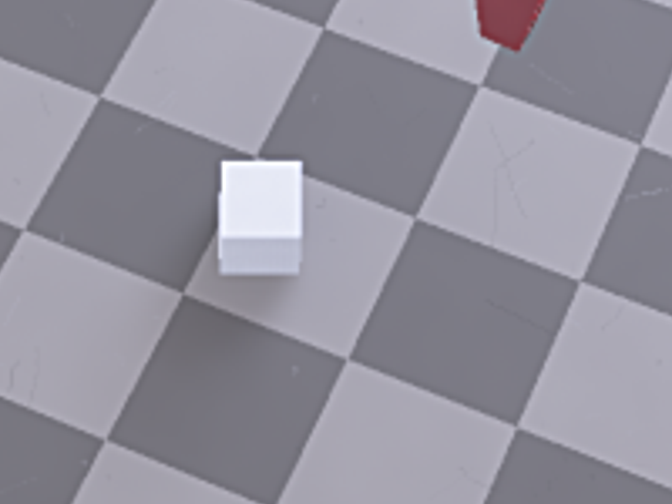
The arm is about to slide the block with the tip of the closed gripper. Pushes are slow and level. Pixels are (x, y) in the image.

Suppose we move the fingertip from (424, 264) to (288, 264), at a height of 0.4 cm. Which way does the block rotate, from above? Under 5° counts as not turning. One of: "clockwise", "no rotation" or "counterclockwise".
clockwise
